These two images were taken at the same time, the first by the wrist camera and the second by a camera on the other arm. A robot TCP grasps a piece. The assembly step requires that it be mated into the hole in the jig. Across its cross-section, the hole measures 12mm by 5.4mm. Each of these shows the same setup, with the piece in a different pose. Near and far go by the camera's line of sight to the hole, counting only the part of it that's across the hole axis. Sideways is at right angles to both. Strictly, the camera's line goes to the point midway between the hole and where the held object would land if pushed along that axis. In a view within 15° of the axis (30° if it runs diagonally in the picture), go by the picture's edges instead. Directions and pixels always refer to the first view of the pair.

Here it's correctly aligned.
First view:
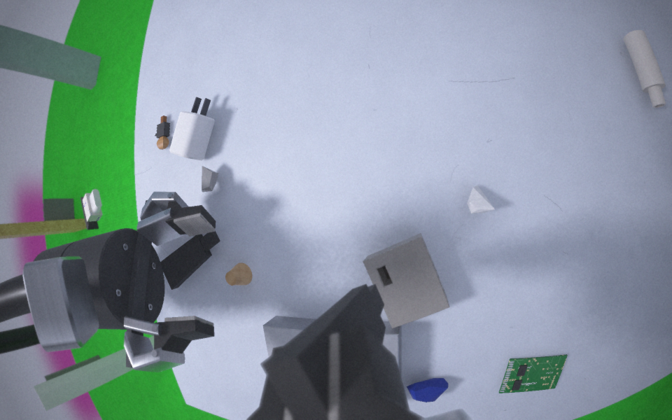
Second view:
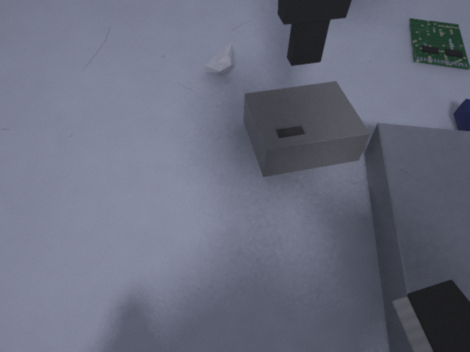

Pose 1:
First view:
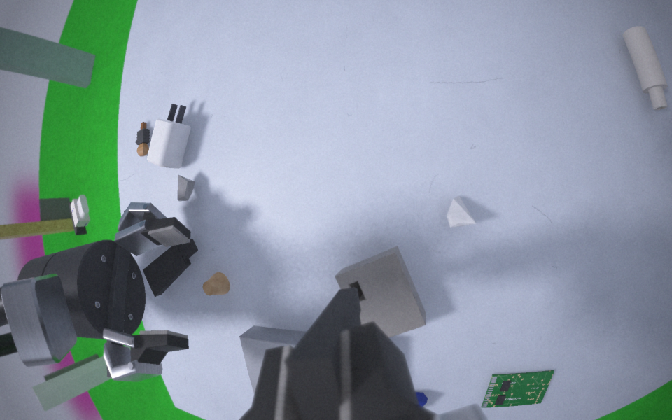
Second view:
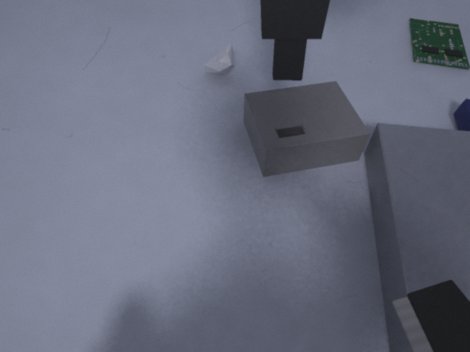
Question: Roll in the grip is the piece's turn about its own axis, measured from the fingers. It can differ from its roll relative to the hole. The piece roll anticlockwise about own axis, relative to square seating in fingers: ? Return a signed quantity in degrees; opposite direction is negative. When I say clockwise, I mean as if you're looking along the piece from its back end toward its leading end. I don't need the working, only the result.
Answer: -14
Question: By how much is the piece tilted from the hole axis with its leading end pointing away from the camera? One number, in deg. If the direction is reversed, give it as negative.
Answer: 7
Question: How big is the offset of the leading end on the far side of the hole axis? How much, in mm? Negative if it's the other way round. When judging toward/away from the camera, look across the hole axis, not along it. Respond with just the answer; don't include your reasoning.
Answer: -6
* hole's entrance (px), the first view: (357,292)

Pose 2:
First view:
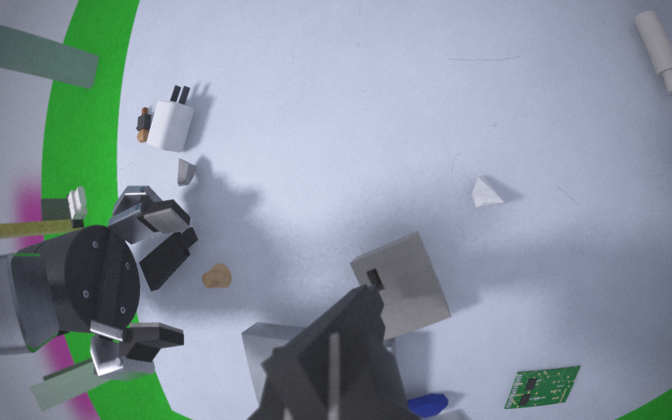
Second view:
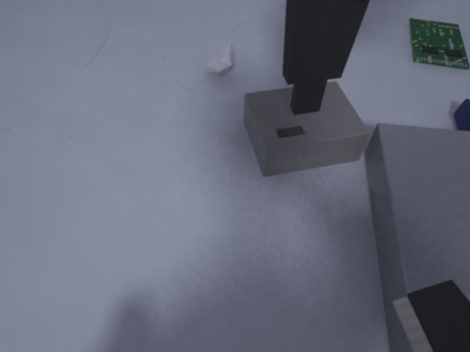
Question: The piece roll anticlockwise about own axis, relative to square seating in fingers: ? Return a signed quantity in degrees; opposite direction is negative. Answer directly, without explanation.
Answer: 0
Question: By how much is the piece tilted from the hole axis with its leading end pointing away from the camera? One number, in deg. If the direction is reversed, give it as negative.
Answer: 0
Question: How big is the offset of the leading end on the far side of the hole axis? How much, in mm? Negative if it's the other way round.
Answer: 3
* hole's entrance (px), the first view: (375,280)
